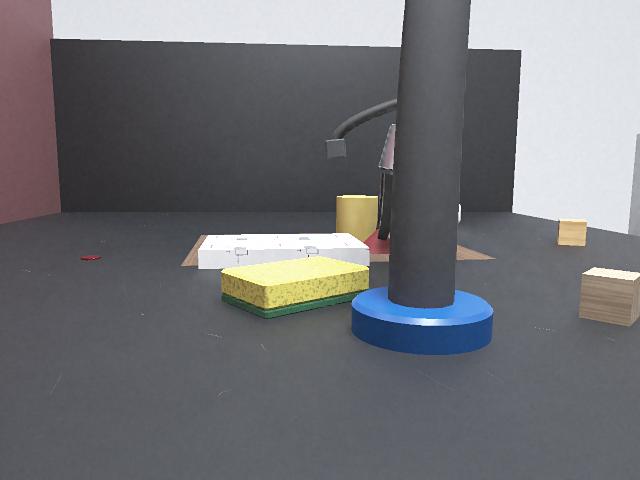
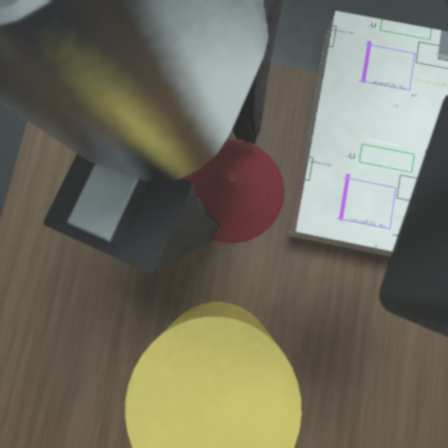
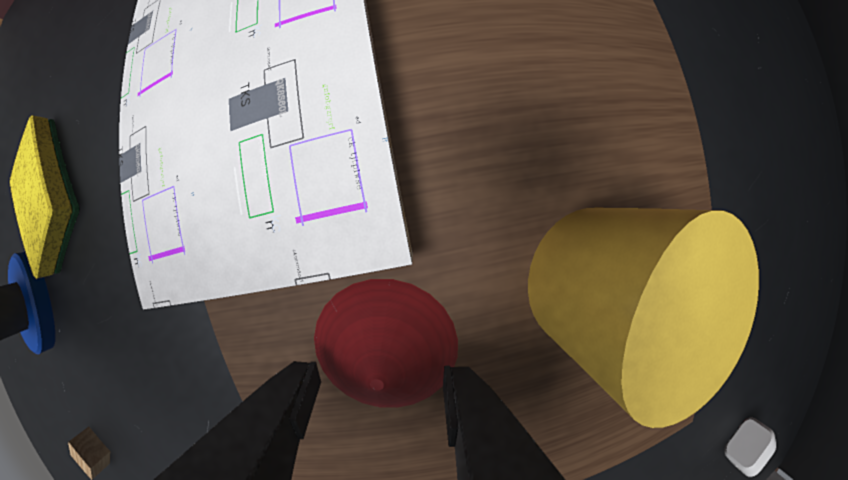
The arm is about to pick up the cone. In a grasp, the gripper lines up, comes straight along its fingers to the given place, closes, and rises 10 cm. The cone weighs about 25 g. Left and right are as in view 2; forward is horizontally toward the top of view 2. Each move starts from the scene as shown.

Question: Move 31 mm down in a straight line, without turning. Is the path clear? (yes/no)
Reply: no

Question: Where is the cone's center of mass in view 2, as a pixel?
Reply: [231, 187]

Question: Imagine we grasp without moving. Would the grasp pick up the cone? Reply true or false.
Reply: false

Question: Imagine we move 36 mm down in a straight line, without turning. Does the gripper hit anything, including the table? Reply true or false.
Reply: true

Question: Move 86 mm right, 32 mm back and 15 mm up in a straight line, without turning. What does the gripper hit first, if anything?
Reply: Nothing
